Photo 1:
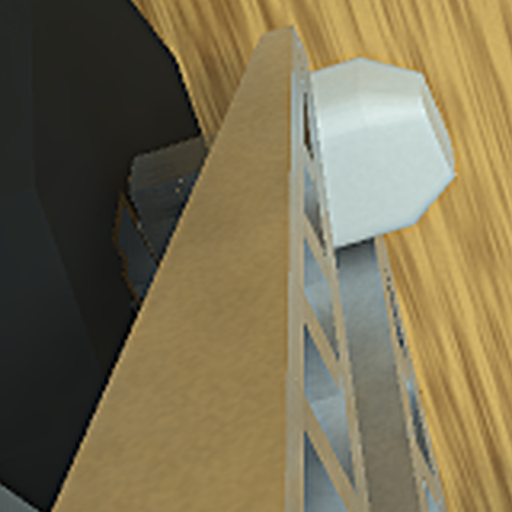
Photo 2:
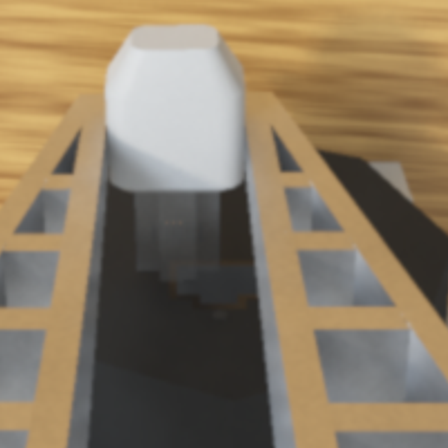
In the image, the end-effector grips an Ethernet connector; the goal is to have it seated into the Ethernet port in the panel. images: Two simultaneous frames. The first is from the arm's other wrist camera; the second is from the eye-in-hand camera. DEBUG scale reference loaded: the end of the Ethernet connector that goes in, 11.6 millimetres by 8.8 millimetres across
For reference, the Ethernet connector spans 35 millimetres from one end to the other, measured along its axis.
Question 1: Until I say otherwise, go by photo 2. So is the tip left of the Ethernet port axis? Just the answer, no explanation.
yes
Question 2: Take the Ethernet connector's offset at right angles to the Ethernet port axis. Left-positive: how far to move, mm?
-5.8 mm
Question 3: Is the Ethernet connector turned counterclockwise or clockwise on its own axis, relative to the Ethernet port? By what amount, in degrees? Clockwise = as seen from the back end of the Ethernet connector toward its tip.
0°
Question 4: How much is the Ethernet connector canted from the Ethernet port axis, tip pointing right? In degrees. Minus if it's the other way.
0
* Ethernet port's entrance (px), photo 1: (141, 260)
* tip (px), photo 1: (149, 213)
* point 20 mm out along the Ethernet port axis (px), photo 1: (300, 211)
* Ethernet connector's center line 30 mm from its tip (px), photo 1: (395, 137)
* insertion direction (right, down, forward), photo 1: [-0.93, 0.32, 0.17]
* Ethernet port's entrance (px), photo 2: (218, 279)
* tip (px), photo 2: (177, 258)
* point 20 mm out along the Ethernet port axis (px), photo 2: (218, 160)
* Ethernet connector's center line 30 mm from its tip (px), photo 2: (174, 71)
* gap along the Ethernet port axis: 3.6 mm
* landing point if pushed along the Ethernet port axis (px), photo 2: (178, 279)
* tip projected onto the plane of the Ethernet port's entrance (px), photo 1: (121, 222)
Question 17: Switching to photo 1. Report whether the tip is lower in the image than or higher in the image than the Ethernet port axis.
higher
